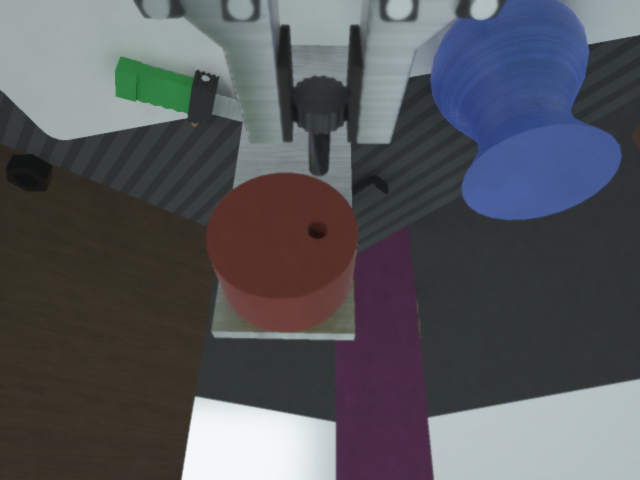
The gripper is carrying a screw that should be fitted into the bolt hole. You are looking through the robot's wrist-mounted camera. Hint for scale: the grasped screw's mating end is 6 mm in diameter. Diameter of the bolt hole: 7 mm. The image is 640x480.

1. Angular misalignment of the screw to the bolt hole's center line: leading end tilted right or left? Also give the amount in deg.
left, 1 degree

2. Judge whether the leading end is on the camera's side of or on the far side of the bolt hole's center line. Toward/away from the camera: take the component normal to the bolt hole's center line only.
far side

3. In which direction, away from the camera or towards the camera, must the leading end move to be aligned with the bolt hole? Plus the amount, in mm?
towards, 4.8 mm

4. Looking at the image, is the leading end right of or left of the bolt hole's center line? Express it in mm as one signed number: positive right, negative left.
0.4

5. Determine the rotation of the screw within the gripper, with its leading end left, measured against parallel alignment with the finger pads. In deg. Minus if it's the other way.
1
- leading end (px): (318, 169)
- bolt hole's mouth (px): (317, 229)
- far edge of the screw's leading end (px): (318, 161)
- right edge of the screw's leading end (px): (328, 169)
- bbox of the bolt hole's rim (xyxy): [307, 221, 328, 238]
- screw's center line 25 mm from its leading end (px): (320, 102)
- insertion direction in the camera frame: [0.00, 0.53, 0.85]
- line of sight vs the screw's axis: 41 degrees
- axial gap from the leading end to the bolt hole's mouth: 24.9 mm
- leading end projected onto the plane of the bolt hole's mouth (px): (318, 217)
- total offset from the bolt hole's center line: 4.8 mm
